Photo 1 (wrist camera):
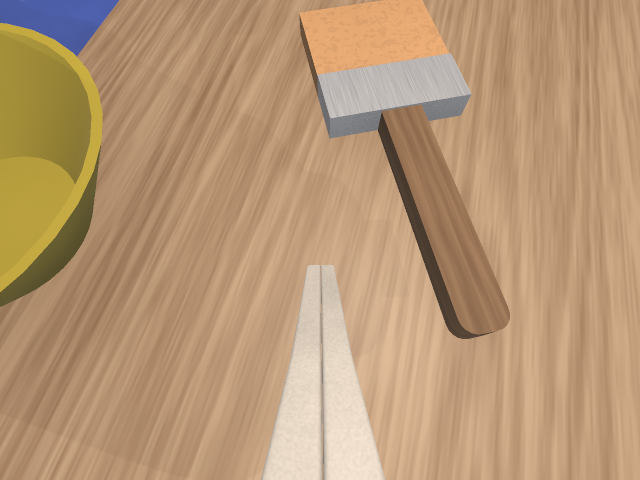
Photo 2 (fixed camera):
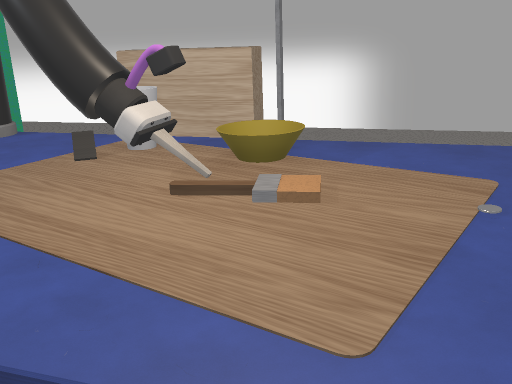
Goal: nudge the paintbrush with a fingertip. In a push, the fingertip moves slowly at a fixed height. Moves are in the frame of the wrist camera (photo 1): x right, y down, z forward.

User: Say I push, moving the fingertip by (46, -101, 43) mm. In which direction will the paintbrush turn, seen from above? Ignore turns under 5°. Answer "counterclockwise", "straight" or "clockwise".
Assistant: straight
